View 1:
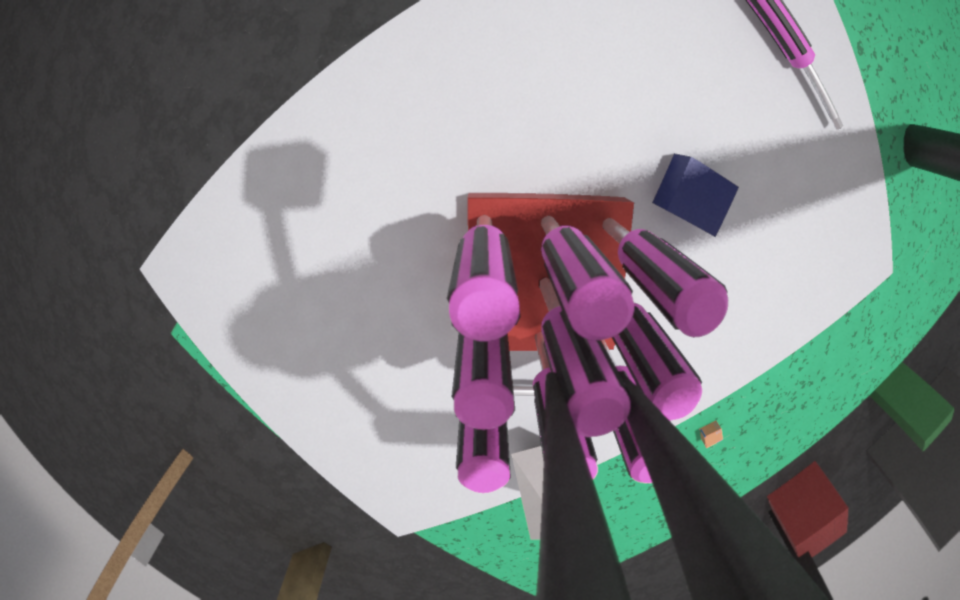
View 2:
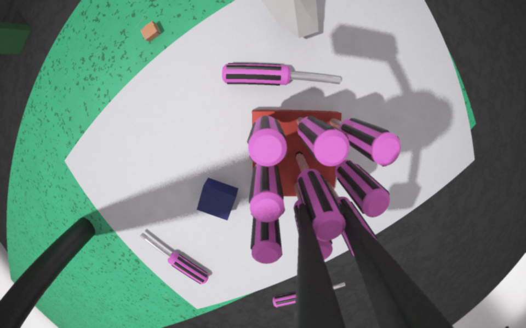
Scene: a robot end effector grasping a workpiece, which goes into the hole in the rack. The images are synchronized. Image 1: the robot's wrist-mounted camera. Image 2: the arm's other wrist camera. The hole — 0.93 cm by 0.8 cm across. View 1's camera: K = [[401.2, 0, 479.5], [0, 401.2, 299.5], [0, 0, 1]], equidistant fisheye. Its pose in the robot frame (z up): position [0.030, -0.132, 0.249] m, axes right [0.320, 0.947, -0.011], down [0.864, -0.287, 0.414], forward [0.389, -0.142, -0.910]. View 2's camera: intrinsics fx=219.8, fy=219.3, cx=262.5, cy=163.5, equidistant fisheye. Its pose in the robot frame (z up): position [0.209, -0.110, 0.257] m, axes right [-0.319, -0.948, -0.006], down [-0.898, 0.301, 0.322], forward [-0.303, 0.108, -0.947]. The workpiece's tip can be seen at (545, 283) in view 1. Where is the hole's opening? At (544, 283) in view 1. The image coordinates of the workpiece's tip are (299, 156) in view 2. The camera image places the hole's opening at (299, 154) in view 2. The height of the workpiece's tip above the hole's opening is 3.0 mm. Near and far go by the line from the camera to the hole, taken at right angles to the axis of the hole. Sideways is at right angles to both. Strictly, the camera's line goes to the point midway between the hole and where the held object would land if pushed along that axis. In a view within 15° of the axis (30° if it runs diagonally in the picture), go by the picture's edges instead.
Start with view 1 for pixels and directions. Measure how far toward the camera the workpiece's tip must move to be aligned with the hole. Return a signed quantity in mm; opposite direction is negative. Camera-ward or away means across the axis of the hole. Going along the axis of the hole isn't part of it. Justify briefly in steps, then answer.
View 1: leading end at (545, 283), hole at (544, 283)
View 2: leading end at (299, 156), hole at (299, 154)
Let g be the gap along the axis, d the offset away from view 1's camera, and s the offset to the right in view 1
s ≈ 0.4 mm
In view 1 it looks 0.2 mm out along the axis: 0.4 g + 0.92 d = 0.2
In view 2 it looks 1.9 mm out along the axis: 0.32 g - 0.94 d - 0.12 s = 1.9
Solving: g = 3.0 mm, d = -1.1 mm
Answer: -1.1
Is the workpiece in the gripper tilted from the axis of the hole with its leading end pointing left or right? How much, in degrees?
Left, 1 degree
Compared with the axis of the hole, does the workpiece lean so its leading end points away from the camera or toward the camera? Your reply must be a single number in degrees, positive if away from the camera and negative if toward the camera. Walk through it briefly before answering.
Leading end at (545, 283)
50 mm back along its center line: (559, 316)
If it were straight, that would be at (559, 321)
The difference has a component of 3.9 px toward the camera
At about 1.74 px/mm, that's 3.9 / 1.74 = 2.2 mm
Its tail end leans asin(2.2 / 50) = 3° that way, so its leading end points away from the camera
Answer: 3
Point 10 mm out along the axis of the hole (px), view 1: (547, 289)
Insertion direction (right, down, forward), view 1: [0.01, -0.41, 0.91]
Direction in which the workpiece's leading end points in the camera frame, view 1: [0.01, -0.37, 0.93]
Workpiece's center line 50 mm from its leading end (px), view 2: (307, 174)
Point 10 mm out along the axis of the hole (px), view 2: (300, 157)
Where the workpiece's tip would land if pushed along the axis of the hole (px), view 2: (299, 155)
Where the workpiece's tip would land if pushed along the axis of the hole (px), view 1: (545, 281)
